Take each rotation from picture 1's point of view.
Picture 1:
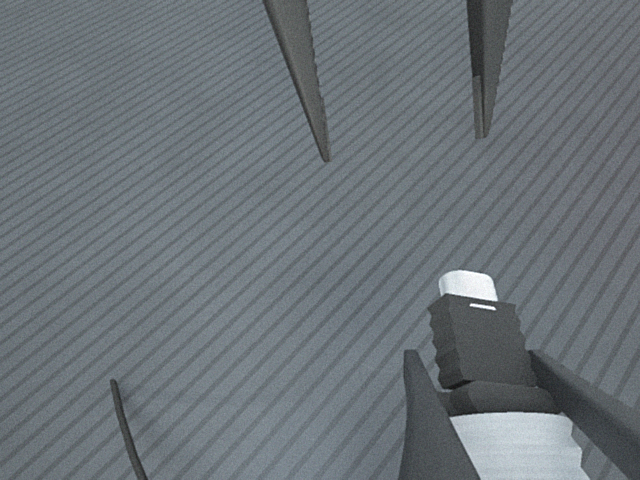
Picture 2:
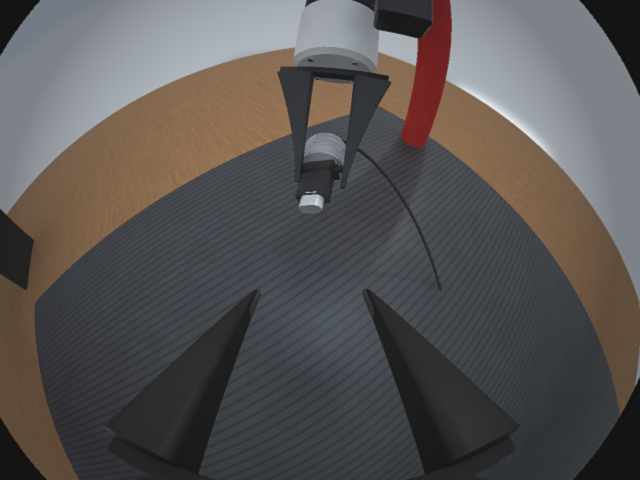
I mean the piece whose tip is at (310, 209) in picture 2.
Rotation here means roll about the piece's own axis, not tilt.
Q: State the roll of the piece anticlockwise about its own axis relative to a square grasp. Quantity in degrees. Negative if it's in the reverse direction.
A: -18
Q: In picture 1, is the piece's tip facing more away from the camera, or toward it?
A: Away
